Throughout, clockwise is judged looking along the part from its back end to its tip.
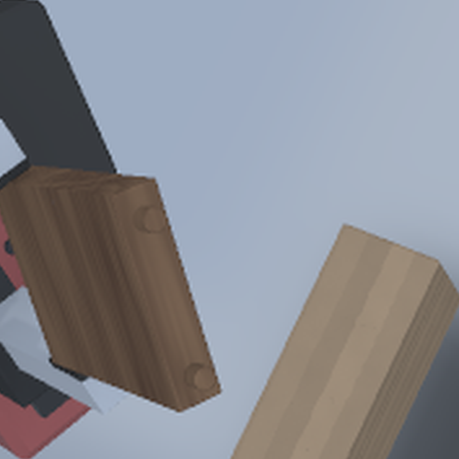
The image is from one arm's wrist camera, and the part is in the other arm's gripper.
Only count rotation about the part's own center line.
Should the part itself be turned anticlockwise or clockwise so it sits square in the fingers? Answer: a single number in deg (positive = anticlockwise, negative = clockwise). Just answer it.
-15
